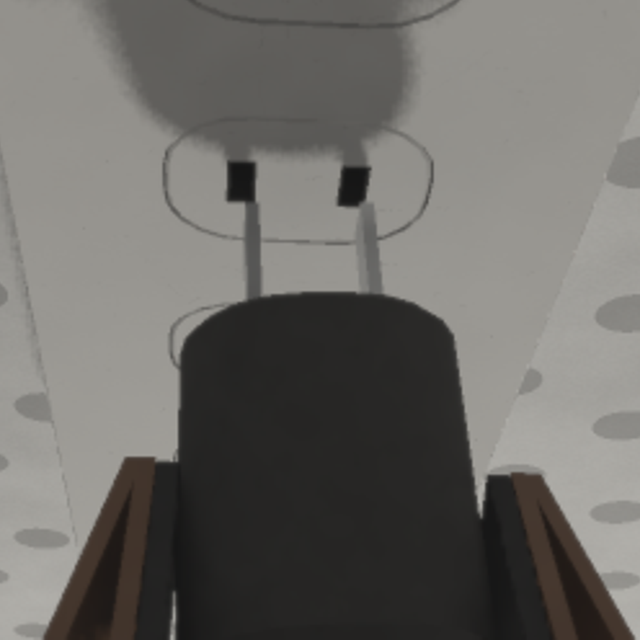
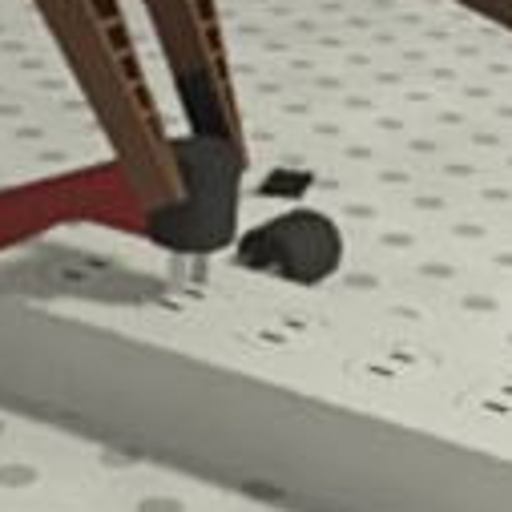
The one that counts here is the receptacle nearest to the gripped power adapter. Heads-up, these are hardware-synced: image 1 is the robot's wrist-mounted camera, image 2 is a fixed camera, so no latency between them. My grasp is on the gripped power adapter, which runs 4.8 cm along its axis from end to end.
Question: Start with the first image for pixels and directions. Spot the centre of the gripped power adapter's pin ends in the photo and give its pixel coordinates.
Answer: (307, 216)
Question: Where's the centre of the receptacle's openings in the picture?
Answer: (297, 184)
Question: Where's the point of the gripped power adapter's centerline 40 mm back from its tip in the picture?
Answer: (330, 588)
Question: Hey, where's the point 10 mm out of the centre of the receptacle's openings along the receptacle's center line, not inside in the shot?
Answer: (296, 261)
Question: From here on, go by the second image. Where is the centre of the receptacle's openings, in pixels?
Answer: (181, 299)
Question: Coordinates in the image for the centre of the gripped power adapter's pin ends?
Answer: (187, 289)
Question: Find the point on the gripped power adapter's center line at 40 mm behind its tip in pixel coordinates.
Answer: (196, 171)
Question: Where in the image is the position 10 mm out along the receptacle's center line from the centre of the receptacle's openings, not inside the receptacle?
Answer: (182, 270)
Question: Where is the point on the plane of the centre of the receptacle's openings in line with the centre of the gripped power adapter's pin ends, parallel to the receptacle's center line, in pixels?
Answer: (187, 298)
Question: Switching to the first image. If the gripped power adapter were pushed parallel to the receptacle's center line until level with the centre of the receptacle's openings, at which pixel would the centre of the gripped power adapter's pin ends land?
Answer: (308, 191)
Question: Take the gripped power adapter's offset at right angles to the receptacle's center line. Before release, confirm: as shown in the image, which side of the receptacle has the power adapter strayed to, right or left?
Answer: Right
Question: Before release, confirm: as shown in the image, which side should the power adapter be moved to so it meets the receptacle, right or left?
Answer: Left
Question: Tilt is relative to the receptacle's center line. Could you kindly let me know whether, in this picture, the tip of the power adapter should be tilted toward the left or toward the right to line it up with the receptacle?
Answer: The tip should be tilted toward the right.
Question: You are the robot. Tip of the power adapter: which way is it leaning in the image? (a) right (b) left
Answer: b
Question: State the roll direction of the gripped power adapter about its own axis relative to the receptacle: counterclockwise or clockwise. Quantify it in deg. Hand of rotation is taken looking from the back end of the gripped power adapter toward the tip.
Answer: Clockwise, 1 degree
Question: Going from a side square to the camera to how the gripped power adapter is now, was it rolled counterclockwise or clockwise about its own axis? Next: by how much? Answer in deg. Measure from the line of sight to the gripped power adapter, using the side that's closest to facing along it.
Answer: Clockwise, 6 degrees
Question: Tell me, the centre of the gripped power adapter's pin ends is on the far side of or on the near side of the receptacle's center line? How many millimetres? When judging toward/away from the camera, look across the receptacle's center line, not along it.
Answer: Far side, 1 mm
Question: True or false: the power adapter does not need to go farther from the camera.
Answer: True
